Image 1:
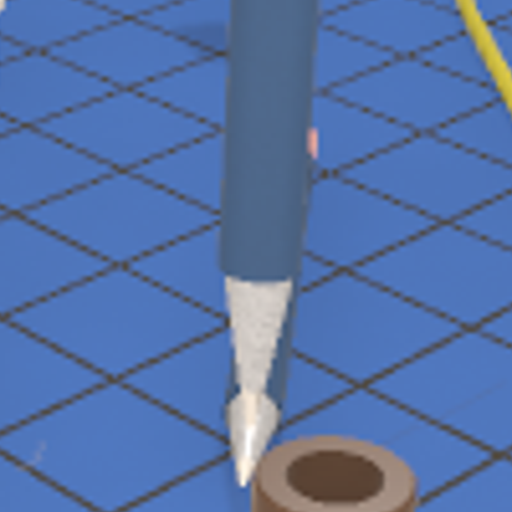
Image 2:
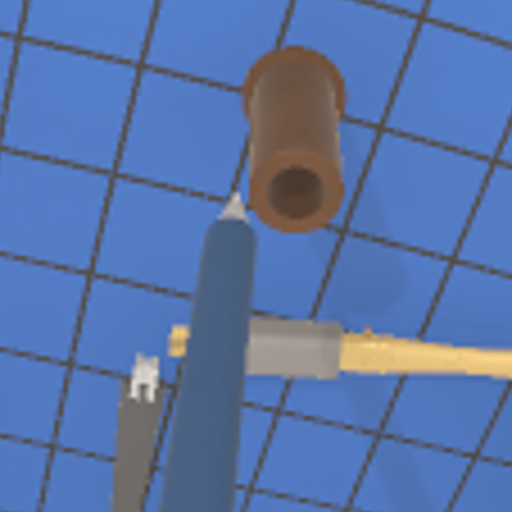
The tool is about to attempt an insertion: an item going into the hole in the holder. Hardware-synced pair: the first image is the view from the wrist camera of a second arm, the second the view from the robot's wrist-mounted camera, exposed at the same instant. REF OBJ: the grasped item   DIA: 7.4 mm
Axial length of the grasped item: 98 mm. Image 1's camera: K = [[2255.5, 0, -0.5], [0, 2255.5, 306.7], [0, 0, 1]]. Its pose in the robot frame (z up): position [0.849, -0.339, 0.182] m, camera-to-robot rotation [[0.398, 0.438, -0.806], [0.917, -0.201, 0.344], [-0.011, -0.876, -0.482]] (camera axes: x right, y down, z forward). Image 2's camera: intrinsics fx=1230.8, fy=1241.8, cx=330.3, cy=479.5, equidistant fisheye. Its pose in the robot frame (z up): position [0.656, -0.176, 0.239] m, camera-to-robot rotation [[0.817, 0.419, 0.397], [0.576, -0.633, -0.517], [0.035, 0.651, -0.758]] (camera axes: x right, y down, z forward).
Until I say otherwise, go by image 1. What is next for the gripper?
Tilt the item's tail end 4.2° toward the camera, pivoting on its leading end. Move the item 8 mm right and 4 mm toward the camera. Then push it straight in.
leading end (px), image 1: (250, 426)
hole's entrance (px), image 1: (335, 477)
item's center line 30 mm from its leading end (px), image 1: (268, 112)
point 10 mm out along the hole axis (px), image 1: (342, 379)
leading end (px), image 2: (236, 195)
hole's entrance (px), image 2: (296, 193)
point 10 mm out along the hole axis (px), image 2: (296, 225)
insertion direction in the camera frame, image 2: [-0.03, -0.65, 0.76]
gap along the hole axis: 2 mm
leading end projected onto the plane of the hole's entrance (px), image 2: (237, 189)
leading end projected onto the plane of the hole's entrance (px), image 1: (249, 445)
